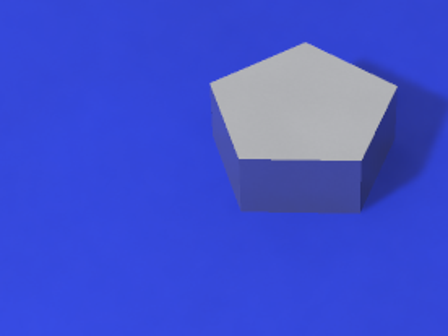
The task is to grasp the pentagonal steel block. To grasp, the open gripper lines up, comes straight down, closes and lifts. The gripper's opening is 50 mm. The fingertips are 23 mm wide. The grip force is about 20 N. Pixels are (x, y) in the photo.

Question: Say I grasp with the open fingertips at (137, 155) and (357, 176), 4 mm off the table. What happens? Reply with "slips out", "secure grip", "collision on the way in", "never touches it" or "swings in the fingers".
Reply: collision on the way in
